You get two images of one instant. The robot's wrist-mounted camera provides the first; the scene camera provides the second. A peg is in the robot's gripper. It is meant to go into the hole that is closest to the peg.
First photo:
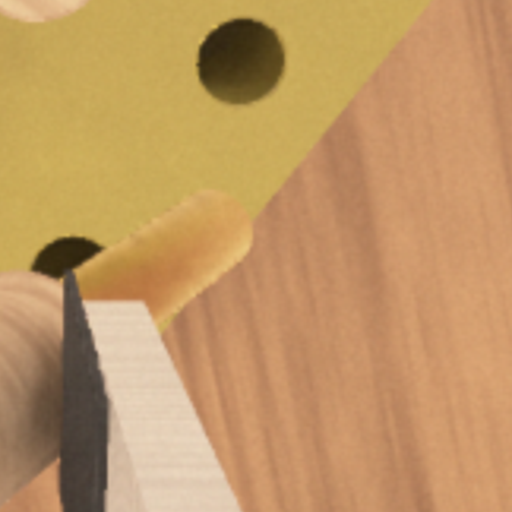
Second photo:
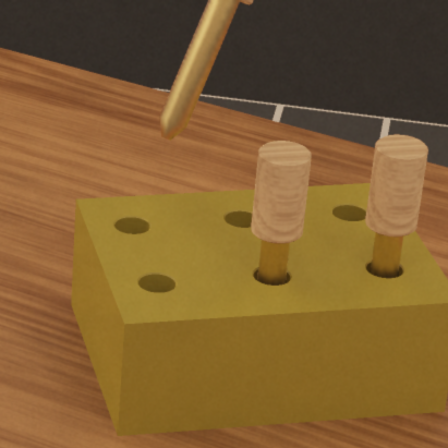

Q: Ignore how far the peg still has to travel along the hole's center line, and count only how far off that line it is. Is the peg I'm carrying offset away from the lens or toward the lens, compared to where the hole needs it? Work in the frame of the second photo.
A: It's offset away from the lens.
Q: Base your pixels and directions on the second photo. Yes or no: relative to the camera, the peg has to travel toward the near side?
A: Yes
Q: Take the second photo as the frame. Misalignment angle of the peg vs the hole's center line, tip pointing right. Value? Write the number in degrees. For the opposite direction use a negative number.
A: -19
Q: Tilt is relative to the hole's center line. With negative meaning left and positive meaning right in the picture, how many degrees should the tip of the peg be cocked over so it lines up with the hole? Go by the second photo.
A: 19°
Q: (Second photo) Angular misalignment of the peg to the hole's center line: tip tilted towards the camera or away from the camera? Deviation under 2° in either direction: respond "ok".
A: towards
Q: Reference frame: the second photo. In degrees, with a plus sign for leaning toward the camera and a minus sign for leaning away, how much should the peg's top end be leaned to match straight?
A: +25°
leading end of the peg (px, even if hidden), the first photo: [230, 217]
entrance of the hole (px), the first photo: [241, 62]
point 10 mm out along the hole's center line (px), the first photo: [259, 83]
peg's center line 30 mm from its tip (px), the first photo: [76, 326]
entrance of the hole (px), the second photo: [157, 282]
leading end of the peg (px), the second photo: [165, 138]
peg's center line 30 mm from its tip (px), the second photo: [215, 21]
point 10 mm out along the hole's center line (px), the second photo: [159, 246]
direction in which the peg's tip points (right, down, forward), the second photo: [-0.38, 0.91, 0.13]
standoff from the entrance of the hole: 34.7 mm
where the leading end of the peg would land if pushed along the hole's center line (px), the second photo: [156, 263]
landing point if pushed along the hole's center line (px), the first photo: [174, 119]
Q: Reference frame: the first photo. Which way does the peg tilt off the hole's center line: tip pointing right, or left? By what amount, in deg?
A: right, 31°
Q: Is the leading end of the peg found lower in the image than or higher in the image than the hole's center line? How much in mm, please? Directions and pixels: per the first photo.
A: lower, 6.0 mm
